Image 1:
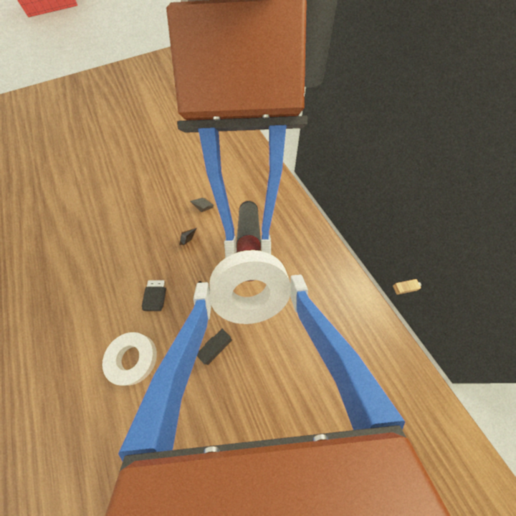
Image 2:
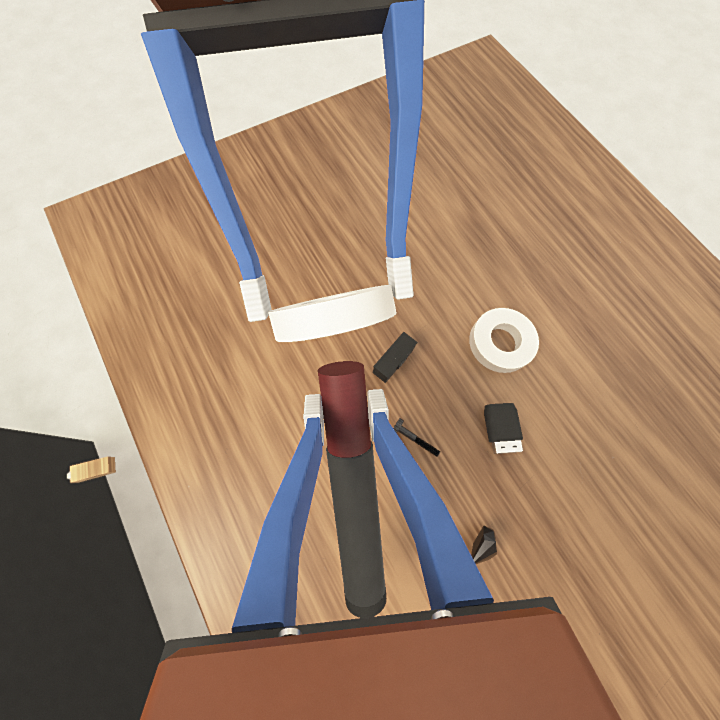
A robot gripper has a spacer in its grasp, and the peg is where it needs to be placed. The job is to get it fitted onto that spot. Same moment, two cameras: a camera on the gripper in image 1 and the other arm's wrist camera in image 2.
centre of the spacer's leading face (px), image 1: (248, 283)
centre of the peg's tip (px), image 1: (248, 269)
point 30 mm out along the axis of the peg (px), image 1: (249, 292)
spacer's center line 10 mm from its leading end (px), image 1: (250, 292)
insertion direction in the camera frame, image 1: [-0.03, -0.49, 0.87]
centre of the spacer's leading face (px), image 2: (336, 325)
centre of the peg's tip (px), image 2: (340, 368)
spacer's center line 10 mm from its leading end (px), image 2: (331, 304)
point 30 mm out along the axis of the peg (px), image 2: (334, 306)
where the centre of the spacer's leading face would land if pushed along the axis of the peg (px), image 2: (341, 369)
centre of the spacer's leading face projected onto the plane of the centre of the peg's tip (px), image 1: (248, 267)

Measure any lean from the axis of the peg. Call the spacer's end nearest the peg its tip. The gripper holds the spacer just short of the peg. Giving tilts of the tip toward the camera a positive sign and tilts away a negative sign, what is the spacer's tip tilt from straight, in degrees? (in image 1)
+4°

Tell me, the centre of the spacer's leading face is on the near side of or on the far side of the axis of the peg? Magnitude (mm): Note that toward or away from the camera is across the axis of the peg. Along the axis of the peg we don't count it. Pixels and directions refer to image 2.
near side, 2 mm

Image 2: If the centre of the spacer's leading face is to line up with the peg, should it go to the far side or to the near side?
far side
